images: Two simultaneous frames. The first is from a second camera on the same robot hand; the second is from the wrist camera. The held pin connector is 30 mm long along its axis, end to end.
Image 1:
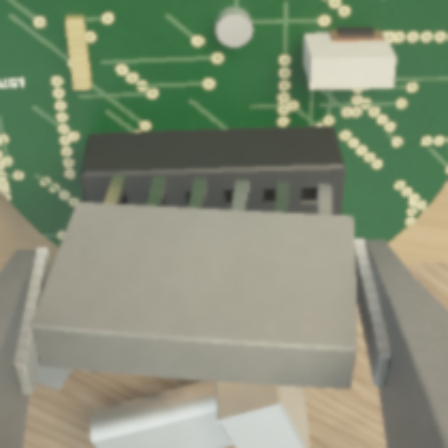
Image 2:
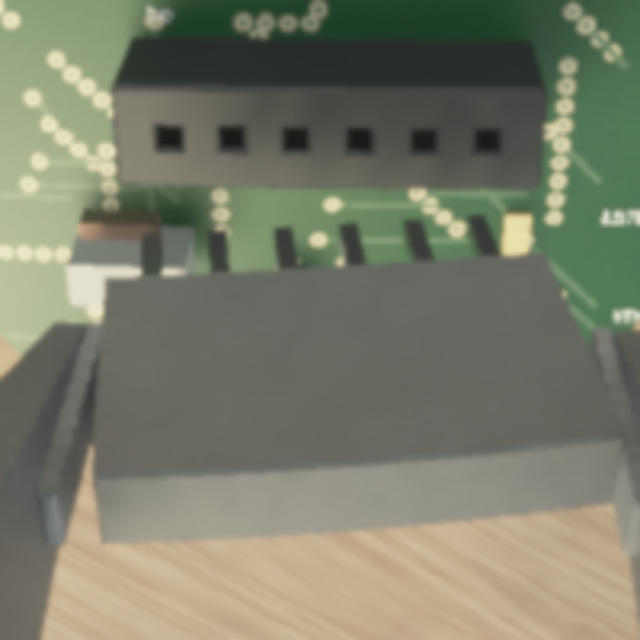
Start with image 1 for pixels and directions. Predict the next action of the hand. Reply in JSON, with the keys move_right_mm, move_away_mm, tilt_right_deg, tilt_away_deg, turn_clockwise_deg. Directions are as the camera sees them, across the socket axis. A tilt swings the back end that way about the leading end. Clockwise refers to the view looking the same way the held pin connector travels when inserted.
{"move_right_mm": -1.0, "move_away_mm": 5.6, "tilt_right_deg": 8, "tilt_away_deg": 1, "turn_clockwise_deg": 0}
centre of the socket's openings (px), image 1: (214, 198)
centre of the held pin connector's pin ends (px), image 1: (221, 184)
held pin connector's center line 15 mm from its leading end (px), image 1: (208, 263)
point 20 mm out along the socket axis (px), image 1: (218, 304)
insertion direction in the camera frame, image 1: [0.03, -0.59, 0.81]
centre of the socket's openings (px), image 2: (328, 141)
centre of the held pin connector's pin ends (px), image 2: (315, 233)
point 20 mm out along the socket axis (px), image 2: (320, 285)
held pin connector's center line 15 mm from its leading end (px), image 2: (337, 350)
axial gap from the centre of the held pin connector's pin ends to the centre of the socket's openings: 5 mm
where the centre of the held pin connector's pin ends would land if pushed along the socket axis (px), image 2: (317, 202)
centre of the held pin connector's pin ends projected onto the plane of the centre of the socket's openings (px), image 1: (220, 162)

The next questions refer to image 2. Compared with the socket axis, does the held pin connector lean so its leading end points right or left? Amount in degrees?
8° left

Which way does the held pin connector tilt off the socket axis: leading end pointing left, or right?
left
